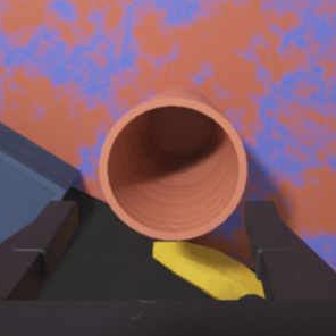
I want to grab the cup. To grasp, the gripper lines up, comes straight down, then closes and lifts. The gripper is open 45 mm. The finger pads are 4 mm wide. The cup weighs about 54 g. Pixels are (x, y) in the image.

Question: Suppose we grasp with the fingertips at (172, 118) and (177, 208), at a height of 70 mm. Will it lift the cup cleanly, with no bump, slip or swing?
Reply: No.
